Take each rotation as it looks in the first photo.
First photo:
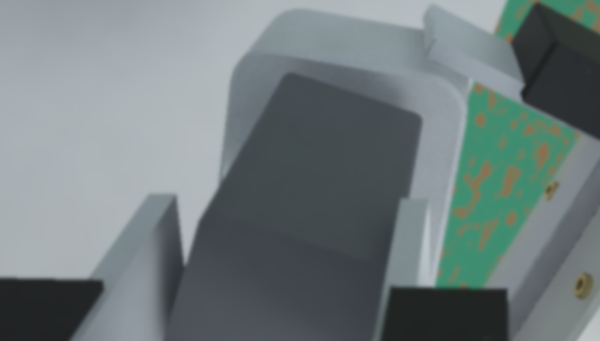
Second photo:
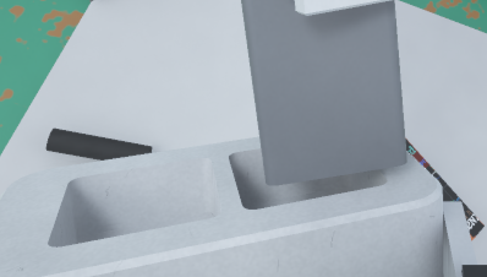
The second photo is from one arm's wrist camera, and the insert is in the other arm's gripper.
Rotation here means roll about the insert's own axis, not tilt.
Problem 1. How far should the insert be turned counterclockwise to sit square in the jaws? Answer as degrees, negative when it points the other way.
19
